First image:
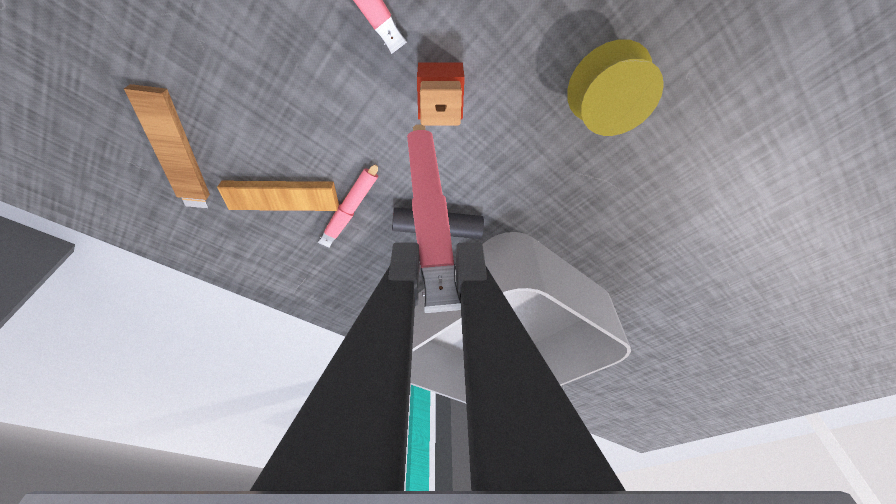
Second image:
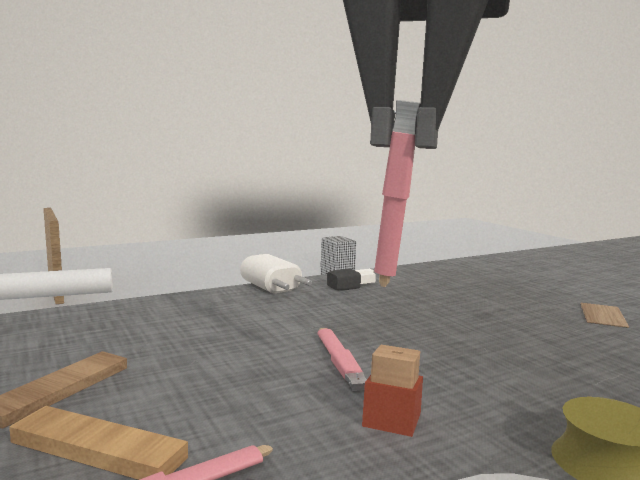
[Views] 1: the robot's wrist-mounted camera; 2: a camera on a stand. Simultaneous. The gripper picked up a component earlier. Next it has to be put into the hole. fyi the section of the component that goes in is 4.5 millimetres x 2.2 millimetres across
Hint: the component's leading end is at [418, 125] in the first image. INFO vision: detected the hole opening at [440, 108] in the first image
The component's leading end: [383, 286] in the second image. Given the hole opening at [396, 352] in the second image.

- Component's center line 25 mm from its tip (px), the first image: [424, 171]
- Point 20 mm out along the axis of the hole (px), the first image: [441, 126]
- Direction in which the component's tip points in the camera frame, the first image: [-0.11, -0.81, 0.58]
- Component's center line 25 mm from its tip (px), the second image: [390, 229]
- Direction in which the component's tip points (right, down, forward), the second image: [-0.09, 0.93, 0.35]
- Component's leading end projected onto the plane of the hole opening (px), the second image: [378, 347]
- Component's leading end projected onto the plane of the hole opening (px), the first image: [421, 101]
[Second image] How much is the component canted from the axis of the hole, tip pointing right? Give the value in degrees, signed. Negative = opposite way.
-3.8
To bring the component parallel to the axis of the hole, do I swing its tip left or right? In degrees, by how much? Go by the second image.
3.8 degrees right
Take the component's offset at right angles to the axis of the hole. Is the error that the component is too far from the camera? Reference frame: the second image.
Yes
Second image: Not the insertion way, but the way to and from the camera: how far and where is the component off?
4.4 mm too far from the camera
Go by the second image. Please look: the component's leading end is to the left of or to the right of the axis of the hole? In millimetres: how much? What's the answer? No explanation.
7.5 mm left
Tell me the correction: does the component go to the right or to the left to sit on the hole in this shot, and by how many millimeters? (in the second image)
To the right, 7.5 millimeters
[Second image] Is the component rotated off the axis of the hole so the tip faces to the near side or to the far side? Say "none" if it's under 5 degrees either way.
Far side
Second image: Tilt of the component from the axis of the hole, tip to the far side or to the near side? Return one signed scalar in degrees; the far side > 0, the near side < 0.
13.6
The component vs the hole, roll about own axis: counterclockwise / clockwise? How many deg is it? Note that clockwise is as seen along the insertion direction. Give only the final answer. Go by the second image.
0.0 degrees
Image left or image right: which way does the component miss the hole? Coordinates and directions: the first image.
Image left
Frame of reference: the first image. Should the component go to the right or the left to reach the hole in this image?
The right
